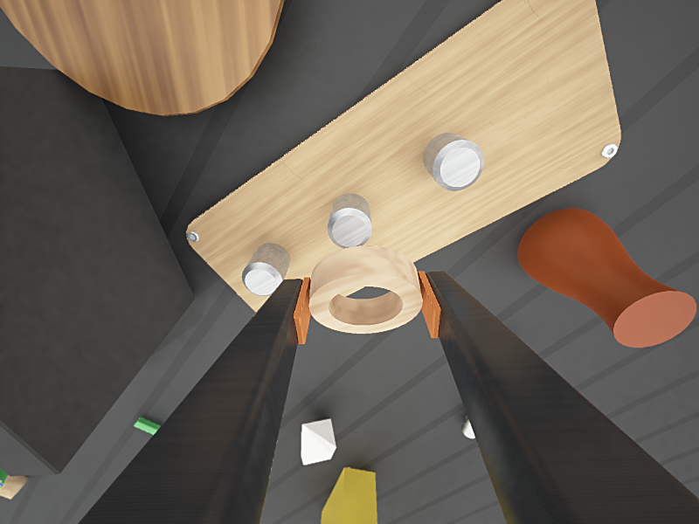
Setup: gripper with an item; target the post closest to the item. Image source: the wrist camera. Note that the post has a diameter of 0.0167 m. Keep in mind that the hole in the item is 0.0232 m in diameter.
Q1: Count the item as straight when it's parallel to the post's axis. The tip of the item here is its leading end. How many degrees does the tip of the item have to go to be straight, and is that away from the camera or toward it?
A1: 20.8°, away from the camera

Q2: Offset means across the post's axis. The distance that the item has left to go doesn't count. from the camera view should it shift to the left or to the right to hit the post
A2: to the left

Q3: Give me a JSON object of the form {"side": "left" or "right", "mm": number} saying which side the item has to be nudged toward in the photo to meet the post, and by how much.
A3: {"side": "left", "mm": 5}

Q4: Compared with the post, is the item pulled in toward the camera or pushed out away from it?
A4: Pushed out

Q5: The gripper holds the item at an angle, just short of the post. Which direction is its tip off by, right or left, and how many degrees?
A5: Left, 2.7 degrees

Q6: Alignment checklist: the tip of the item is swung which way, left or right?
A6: left
